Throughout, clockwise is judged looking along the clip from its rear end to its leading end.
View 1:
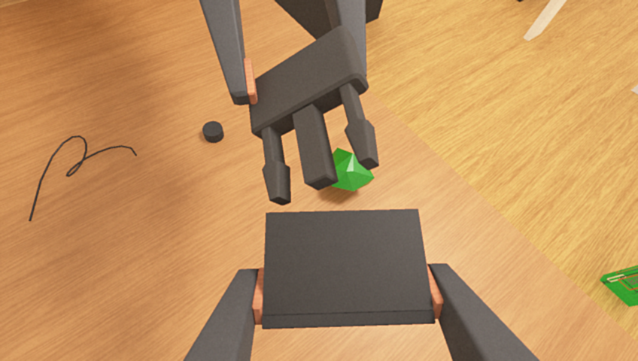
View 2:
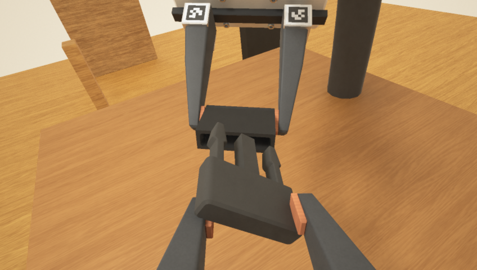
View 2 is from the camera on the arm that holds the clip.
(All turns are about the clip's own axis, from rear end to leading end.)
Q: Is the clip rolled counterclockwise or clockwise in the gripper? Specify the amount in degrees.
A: clockwise, 31°
